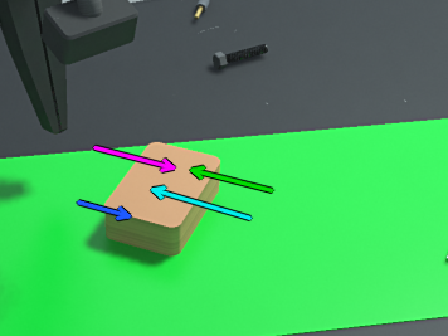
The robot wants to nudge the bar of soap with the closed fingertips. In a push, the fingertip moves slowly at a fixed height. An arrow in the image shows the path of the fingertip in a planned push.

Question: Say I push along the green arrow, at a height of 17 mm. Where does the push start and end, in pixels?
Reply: From [271, 190] to [192, 170]

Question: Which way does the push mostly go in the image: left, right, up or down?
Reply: left

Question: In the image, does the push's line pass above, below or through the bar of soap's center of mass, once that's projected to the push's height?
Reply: Above it

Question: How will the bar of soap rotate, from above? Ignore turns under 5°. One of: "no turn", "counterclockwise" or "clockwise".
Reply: counterclockwise
